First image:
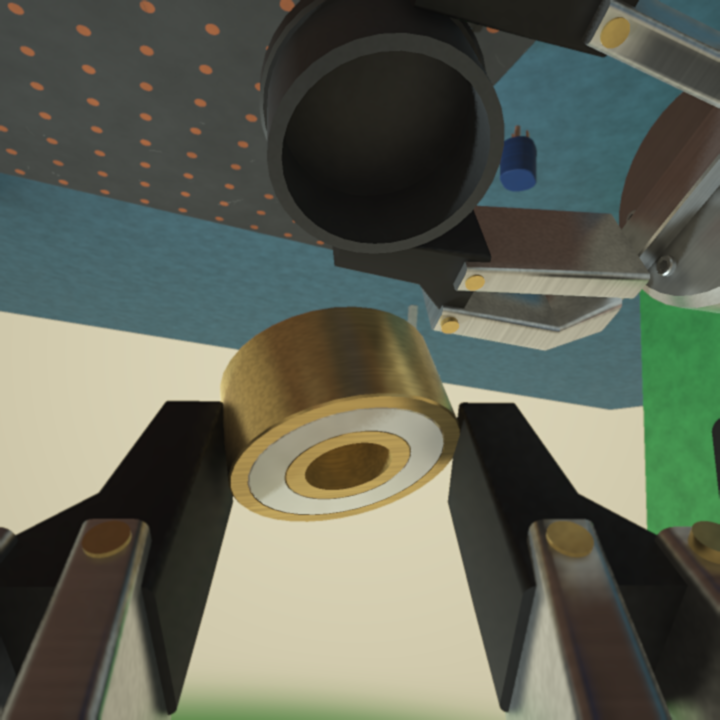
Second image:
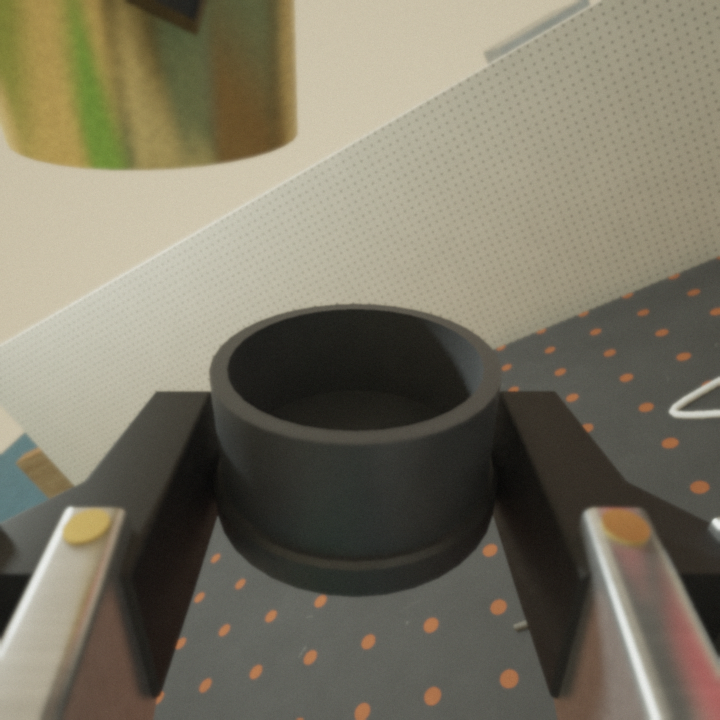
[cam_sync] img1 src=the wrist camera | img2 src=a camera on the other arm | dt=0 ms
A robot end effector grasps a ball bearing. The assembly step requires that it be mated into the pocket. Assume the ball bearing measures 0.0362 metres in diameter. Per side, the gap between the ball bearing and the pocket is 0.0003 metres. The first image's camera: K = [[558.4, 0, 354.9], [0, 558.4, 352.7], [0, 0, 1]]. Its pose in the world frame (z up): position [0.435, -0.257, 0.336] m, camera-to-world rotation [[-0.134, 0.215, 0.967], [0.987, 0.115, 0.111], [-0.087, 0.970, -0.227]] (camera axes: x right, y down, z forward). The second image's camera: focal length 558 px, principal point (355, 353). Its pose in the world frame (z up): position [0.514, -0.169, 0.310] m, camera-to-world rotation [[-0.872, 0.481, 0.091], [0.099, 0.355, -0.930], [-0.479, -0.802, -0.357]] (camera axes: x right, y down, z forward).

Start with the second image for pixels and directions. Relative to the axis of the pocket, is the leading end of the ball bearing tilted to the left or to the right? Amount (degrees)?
Left, 1°

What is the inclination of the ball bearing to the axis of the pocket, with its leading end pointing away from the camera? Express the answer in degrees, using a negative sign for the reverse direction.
+8

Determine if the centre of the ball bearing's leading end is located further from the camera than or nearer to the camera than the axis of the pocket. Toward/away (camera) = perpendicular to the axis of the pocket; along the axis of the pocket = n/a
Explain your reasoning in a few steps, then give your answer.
The second image: leading end at (161, 129), pocket at (355, 357)
The first image: leading end at (327, 382), pocket at (386, 160)
Let g be the gap along the axis, d the offset away from the second image's camera, and s the offset to the right in the second image
s ≈ -24.2 mm
In the second image it looks 30.2 mm out along the axis: 0.88 g + 0.46 d + 0.08 s = 30.2
In the first image it looks -18.7 mm across the axis (right is positive): -0.94 d + 0.34 s = -18.7
Solving: g = 30.7 mm, d = 11.1 mm
Final answer: Further

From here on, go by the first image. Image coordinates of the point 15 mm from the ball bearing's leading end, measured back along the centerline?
(346, 458)

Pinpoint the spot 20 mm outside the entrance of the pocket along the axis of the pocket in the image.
(403, 231)

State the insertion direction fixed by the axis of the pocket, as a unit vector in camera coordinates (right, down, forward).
[-0.10, -0.76, 0.64]

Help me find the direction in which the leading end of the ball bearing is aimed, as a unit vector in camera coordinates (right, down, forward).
[-0.23, -0.75, 0.63]

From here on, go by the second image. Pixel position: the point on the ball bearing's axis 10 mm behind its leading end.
(147, 43)

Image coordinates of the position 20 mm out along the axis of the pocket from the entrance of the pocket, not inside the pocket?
(355, 221)

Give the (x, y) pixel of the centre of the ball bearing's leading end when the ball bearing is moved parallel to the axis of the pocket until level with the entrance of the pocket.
(192, 337)

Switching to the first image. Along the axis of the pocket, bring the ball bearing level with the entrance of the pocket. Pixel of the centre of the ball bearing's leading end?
(318, 265)
